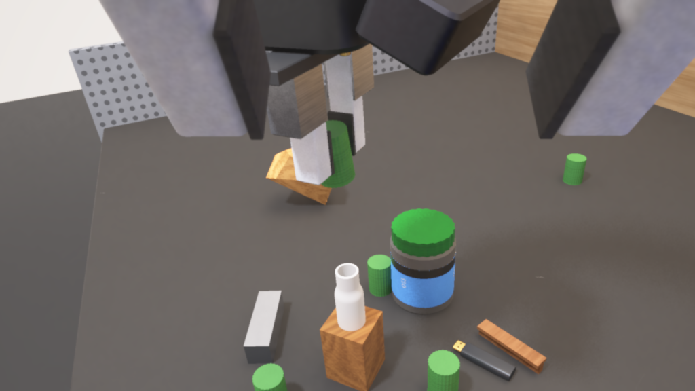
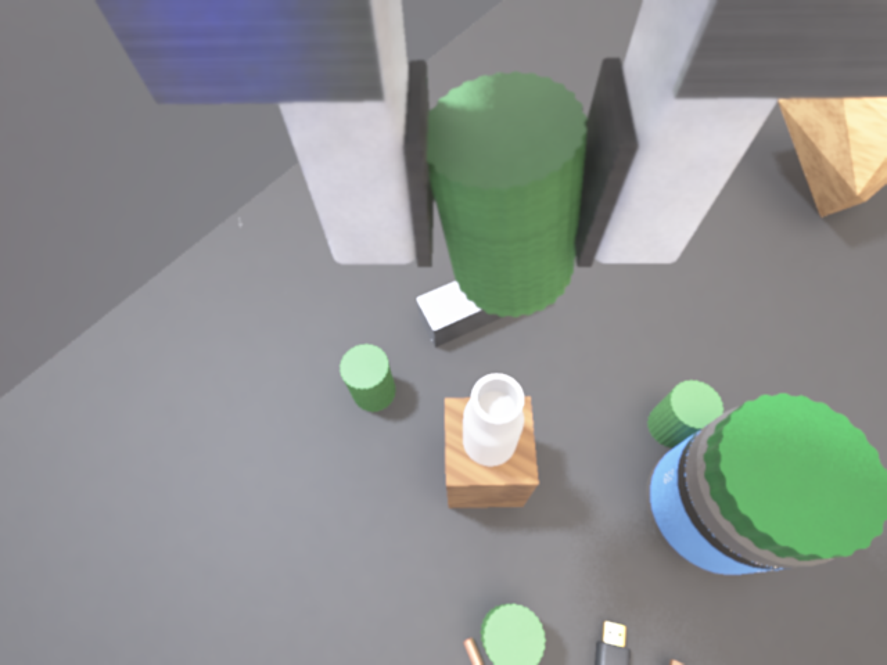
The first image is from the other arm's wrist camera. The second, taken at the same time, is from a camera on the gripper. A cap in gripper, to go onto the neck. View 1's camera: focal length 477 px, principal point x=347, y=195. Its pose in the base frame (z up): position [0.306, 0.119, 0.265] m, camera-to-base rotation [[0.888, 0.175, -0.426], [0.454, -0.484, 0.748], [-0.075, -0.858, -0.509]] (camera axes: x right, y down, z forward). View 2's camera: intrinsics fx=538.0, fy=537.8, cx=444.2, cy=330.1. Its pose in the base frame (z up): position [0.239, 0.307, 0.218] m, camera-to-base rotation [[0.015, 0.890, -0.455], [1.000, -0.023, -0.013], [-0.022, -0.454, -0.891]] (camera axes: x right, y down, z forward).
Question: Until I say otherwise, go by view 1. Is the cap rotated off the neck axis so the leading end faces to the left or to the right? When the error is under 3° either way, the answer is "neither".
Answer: Right
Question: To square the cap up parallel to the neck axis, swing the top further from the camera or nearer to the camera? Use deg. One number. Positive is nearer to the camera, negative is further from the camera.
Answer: -6
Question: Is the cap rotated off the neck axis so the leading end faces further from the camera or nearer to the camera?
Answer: Further
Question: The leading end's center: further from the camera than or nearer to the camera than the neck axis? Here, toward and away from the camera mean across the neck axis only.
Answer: Nearer
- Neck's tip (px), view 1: x=346, y=270
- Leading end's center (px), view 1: x=337, y=176
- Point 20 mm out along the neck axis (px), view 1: x=344, y=244
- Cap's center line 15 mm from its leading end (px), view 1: x=332, y=154
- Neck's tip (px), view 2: x=497, y=397
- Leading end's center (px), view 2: x=512, y=265
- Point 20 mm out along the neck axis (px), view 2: x=503, y=370
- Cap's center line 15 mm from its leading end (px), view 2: x=508, y=206
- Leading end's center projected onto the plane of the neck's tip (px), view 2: x=491, y=400
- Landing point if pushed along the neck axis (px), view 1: x=346, y=272
